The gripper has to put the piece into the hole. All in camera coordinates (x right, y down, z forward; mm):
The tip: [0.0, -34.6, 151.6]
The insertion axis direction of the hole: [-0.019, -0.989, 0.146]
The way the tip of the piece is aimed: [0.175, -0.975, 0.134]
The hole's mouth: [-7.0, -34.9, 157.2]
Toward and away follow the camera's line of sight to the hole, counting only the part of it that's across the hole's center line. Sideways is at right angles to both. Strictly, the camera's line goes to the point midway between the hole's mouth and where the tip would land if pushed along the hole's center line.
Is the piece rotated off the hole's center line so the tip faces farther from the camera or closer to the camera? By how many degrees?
1° closer
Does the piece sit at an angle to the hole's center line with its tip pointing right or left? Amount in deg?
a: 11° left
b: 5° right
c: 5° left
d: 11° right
d
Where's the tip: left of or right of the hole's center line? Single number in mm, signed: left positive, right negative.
-6.9
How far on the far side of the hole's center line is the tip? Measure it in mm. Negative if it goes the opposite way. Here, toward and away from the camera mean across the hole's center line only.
-5.6
